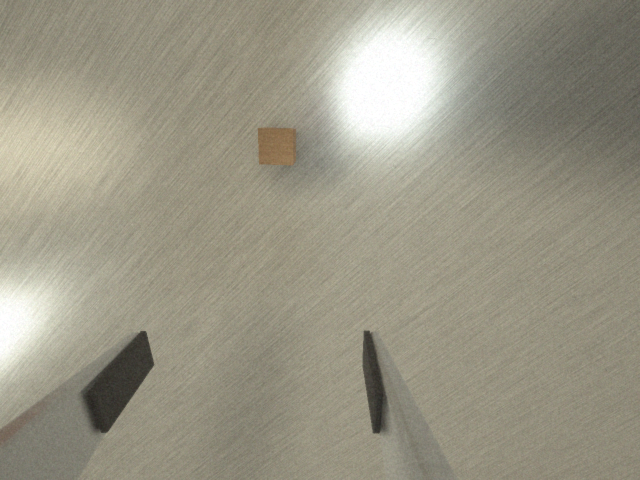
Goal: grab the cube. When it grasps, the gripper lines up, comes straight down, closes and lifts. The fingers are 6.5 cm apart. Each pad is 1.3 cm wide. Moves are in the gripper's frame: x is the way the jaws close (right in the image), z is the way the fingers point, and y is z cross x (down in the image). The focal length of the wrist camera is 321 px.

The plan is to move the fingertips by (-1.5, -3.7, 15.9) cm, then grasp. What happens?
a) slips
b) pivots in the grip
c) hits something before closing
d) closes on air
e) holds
e

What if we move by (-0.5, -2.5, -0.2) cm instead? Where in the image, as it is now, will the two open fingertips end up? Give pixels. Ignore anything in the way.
(109, 278) and (346, 277)

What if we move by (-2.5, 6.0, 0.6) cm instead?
(126, 462) and (291, 463)

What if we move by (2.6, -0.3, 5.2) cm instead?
(264, 264) and (408, 263)

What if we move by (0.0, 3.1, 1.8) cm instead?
(190, 380) and (354, 380)
